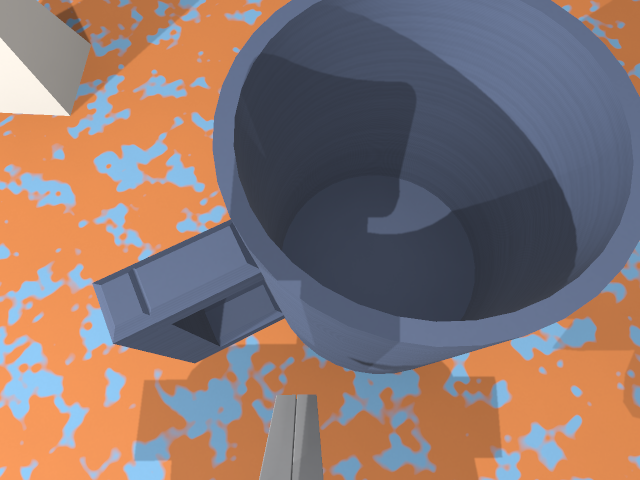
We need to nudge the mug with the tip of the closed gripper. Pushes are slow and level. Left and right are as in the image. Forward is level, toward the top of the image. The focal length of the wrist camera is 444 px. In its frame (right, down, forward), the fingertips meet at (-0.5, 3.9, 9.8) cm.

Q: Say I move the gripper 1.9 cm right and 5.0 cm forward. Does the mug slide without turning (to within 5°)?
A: Yes

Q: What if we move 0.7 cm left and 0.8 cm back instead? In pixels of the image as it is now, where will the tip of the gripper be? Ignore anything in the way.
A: (264, 458)

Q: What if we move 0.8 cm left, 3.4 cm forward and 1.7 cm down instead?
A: (276, 285)

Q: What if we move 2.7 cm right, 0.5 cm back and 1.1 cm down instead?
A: (412, 440)

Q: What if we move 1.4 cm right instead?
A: (359, 418)
